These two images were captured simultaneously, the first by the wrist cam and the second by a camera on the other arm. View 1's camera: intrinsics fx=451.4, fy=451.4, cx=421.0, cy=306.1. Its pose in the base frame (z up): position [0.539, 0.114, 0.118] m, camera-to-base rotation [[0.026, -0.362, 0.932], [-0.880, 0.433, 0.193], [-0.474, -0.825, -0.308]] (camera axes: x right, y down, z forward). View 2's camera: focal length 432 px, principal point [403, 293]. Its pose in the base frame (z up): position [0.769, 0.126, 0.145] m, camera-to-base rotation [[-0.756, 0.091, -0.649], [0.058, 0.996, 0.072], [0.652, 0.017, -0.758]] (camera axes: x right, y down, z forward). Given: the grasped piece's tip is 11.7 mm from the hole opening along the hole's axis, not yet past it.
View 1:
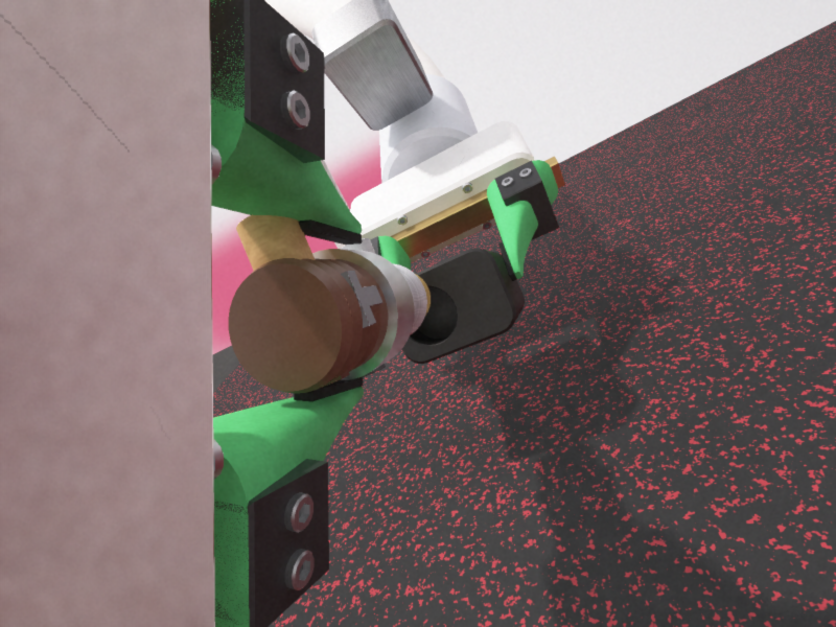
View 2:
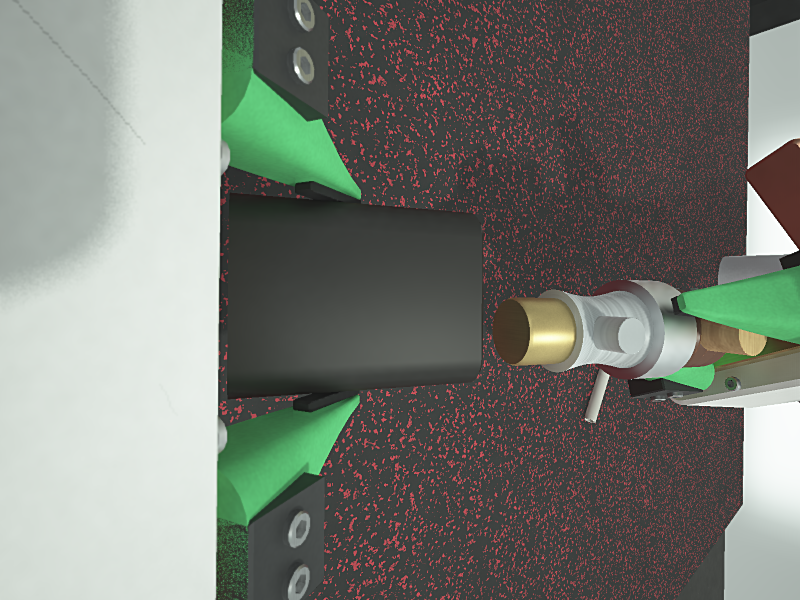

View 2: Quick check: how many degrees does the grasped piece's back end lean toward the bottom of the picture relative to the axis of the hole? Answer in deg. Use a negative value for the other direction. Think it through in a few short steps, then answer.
Tip at [510, 331]
50 mm back along its center line: [651, 328]
If it were straight, that would be at [651, 328]
The difference has a component of 0.4 px toward the bottom of the picture
At about 3.33 px/mm, that's 0.4 / 3.33 = 0.1 mm
Its back end leans asin(0.1 / 50) = 0° that way
Answer: 0

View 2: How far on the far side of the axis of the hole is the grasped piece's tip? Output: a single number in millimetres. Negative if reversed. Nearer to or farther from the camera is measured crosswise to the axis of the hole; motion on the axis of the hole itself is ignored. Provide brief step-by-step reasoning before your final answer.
View 2: tip at [510, 331], hole at [455, 324]
View 1: tip at [404, 298], hole at [428, 316]
Let g be the gap along the axis, d the offset away from view 2's camera, and s the offset downward in view 2
s ≈ 2.2 mm
In view 2 it looks 14.0 mm out along the axis: 0.89 g - 0.46 d = 14.0
In view 1 it looks -8.1 mm across the axis (down is positive): 1.0 d - 0.08 s = -8.1
Solving: g = 11.6 mm, d = -7.9 mm
Answer: -7.9
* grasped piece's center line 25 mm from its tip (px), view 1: [376, 305]
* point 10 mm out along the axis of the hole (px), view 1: [420, 319]
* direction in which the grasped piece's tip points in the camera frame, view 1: [0.27, -0.09, 0.96]
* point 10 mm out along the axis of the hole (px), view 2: [488, 323]
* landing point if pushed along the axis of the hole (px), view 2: [470, 332]
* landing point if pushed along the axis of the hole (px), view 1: [414, 296]

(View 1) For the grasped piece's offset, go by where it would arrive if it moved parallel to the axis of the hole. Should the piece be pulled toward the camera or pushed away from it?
pulled

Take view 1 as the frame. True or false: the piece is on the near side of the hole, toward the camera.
False

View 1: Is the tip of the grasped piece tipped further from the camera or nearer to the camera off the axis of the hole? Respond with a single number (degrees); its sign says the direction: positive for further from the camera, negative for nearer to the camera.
0

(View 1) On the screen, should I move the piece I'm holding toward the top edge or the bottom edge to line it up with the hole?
bottom
